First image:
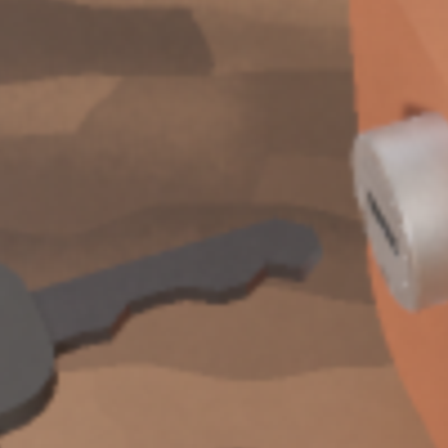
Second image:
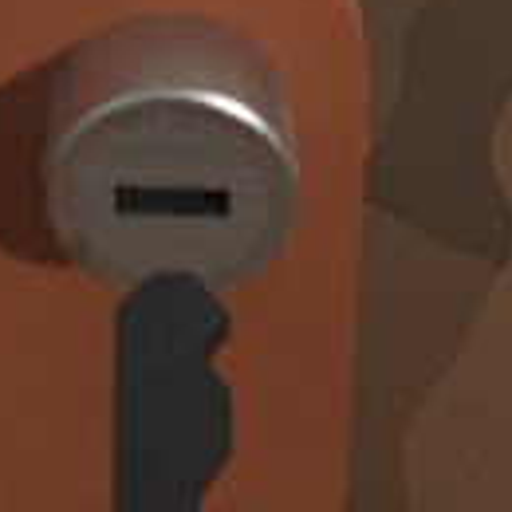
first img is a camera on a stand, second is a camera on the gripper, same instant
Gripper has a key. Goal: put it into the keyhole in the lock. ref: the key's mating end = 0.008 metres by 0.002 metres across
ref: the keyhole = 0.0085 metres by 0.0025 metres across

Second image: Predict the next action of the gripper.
It's lined up and straight, so slide it straight in.
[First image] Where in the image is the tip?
(317, 241)
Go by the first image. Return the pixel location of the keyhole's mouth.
(383, 223)
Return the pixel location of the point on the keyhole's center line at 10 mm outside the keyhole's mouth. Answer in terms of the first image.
(288, 252)
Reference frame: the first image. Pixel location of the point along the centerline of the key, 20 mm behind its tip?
(124, 300)
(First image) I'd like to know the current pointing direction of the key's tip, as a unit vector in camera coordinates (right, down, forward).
[0.92, -0.25, 0.31]
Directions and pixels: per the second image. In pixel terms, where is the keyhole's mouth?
(171, 201)
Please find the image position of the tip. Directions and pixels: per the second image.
(171, 283)
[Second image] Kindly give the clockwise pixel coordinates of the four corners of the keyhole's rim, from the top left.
(113, 184), (230, 188), (229, 217), (113, 213)
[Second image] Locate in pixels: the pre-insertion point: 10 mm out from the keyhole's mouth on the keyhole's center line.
(175, 324)
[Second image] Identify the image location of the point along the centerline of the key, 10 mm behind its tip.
(175, 421)
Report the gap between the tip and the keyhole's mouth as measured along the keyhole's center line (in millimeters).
6.8
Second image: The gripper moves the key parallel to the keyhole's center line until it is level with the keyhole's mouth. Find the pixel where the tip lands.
(169, 201)
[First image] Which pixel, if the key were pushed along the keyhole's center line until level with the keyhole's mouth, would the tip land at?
(382, 222)
